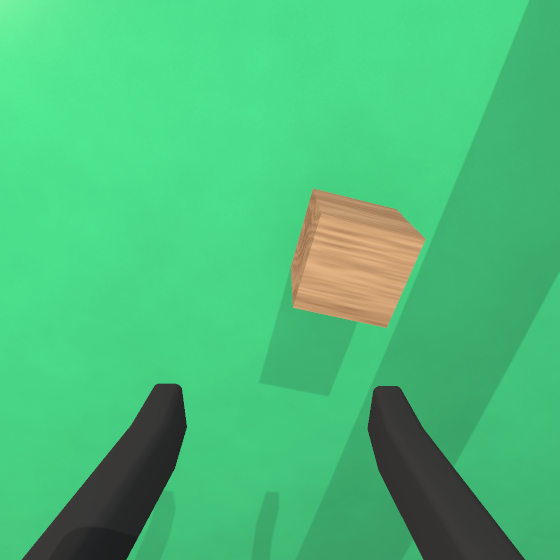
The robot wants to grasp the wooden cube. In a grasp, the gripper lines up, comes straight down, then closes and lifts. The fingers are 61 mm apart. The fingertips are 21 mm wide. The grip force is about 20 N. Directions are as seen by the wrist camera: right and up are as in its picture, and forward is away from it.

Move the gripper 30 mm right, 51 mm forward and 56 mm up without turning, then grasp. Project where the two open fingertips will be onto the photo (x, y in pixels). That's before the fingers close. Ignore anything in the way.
(278, 250) and (410, 251)

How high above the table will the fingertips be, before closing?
23 mm

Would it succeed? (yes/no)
yes
